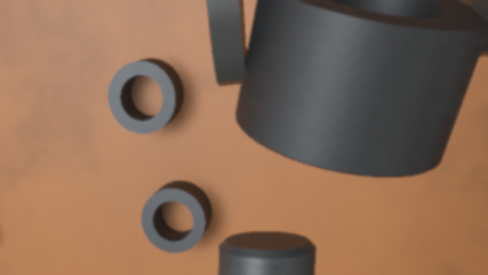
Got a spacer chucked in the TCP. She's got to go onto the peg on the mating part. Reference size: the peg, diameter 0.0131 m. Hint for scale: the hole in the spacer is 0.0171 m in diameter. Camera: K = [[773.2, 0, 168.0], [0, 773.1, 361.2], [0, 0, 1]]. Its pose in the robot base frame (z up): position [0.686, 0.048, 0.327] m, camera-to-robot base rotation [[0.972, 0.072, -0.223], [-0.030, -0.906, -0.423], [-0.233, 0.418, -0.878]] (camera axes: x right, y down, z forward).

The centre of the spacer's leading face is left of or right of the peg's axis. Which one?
Right

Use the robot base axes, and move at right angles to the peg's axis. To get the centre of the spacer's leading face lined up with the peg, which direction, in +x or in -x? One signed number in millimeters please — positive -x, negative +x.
+8.2

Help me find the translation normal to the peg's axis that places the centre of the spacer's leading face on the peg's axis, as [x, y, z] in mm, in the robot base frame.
[-8.2, 0.2, 3.7]

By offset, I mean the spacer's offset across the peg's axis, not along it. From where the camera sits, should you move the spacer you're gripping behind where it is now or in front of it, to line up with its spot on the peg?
In front

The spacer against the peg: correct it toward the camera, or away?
toward the camera

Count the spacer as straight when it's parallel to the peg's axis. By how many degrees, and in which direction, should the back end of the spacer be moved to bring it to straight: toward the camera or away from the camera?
13°, away from the camera

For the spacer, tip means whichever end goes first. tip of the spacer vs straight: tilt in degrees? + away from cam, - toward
+13°

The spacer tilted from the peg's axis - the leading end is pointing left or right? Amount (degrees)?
Left, 11°

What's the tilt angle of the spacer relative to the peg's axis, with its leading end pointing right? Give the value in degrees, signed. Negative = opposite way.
-11

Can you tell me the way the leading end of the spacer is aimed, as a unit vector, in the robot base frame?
[-0.21, -0.97, -0.16]
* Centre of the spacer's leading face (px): (337, 134)
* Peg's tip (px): (267, 240)
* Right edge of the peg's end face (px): (309, 241)
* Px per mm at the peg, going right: 7.5
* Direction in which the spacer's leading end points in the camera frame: [-0.14, 0.79, 0.59]
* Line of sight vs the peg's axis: 77°
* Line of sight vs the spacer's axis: 72°
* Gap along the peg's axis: 13.3 mm
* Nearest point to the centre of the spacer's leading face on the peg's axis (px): (270, 137)
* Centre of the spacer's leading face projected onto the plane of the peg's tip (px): (331, 236)
